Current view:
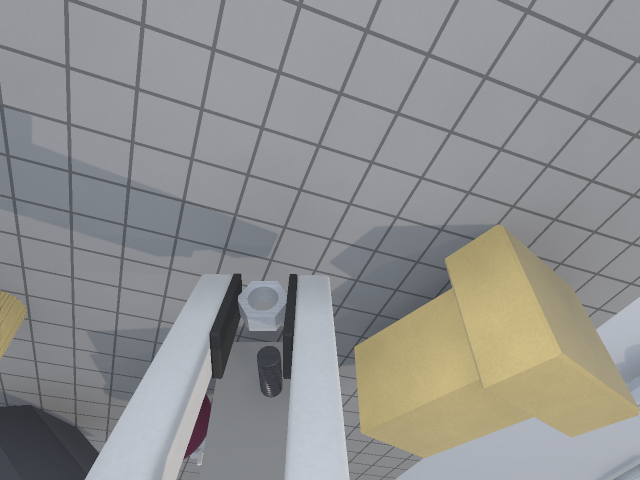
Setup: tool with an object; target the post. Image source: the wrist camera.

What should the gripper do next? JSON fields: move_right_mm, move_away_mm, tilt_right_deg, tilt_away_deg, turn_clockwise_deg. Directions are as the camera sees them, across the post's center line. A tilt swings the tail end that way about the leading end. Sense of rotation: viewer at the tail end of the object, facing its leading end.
{"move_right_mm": 0.0, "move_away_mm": 0.0, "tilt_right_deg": 0, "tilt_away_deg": 0, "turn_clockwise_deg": 0}

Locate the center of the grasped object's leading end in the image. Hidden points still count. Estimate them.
[264, 313]

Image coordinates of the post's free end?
[268, 355]

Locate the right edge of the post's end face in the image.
[280, 354]

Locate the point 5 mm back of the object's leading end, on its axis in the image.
[263, 302]

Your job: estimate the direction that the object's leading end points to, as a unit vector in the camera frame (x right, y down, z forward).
[-0.03, 0.73, 0.69]

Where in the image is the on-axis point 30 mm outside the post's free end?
[262, 296]

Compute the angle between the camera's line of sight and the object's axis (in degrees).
37°

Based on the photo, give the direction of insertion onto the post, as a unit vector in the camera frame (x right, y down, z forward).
[-0.03, 0.73, 0.69]

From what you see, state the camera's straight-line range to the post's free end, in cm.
15.0 cm

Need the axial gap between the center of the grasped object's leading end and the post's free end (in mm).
22 mm

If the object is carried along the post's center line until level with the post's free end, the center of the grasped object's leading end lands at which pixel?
[268, 355]

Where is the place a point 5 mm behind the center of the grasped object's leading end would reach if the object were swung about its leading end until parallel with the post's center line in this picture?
[263, 302]
